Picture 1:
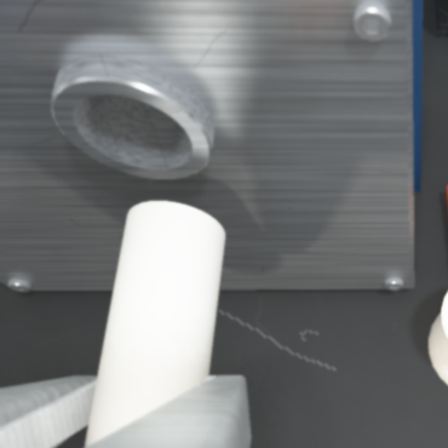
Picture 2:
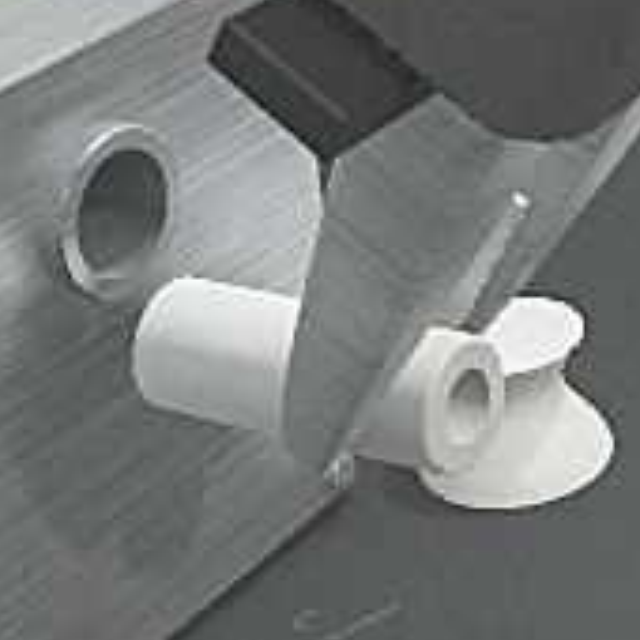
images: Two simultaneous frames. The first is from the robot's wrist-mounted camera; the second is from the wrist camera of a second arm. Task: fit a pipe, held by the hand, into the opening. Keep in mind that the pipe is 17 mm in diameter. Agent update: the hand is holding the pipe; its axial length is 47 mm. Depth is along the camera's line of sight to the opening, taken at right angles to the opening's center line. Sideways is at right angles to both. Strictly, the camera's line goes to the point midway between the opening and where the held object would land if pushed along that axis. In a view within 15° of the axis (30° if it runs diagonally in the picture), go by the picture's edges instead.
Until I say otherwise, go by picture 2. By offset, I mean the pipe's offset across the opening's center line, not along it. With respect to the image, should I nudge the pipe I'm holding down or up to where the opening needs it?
up
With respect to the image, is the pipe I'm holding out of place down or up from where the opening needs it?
down
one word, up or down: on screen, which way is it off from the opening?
down
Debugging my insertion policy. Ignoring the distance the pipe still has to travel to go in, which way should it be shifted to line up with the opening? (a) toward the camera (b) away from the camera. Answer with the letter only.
a
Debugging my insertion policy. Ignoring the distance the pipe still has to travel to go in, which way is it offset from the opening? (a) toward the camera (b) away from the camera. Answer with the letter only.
b
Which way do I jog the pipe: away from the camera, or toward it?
toward
